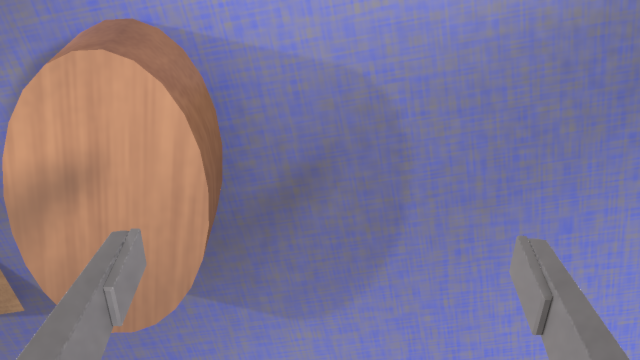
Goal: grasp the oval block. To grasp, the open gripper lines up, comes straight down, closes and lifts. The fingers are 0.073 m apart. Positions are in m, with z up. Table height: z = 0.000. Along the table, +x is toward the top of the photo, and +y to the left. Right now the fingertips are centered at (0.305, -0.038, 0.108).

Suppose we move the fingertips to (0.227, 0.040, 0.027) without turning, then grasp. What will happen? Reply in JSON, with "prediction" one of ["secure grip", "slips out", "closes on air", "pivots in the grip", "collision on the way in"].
{"prediction": "secure grip"}
